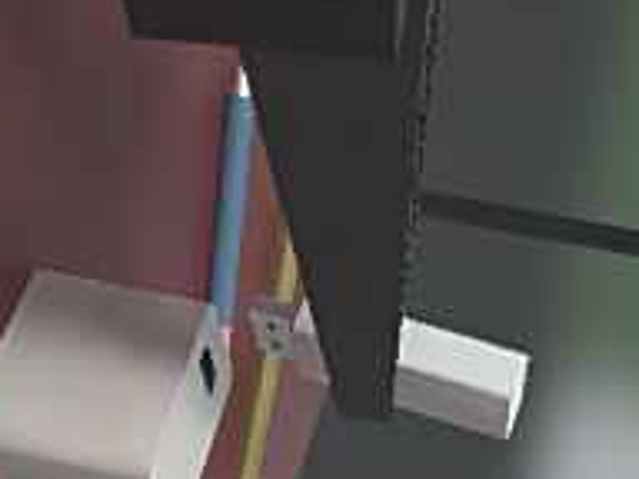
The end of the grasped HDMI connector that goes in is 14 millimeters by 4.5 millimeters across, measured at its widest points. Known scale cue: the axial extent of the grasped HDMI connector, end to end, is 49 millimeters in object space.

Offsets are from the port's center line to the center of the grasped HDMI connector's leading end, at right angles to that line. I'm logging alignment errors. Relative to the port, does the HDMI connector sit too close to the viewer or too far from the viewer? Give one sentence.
It sits too close to the viewer.
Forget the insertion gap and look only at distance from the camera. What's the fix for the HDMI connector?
Move it away from the camera.
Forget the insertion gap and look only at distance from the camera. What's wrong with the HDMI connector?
Too close to the camera.
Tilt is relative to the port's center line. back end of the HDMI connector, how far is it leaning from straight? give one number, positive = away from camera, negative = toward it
-6°
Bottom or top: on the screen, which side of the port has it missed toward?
top
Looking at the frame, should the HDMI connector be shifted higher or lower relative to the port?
Lower
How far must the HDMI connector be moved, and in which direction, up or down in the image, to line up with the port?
11.3 mm down
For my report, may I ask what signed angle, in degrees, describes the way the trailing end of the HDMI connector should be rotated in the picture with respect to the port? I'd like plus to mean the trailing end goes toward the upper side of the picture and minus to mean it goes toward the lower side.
+6°
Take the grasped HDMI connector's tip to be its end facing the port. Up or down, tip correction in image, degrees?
Down 6°
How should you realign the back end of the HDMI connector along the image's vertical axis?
Tilt it up
